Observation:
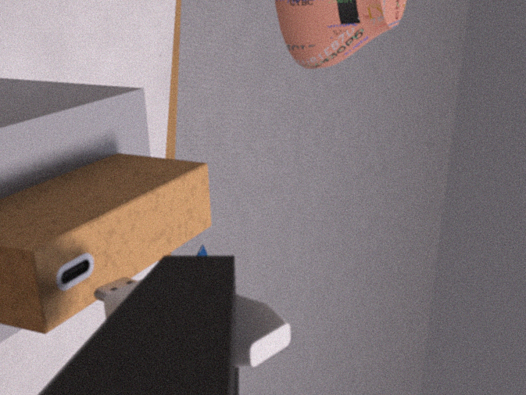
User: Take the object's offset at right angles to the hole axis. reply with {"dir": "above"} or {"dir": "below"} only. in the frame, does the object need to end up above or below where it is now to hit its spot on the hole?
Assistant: {"dir": "above"}
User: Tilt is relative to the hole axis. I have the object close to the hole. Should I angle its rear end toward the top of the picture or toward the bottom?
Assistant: Top
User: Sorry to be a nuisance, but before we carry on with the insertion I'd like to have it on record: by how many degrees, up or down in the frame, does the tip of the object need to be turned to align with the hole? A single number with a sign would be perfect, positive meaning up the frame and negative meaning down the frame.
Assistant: -6°
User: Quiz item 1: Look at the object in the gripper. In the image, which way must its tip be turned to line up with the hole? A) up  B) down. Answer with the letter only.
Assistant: B
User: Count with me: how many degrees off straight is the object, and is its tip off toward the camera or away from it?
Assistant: 13 degrees, away from the camera.
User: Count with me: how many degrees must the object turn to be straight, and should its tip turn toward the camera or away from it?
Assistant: 13 degrees, toward the camera.
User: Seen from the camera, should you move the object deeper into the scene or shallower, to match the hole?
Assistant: Shallower
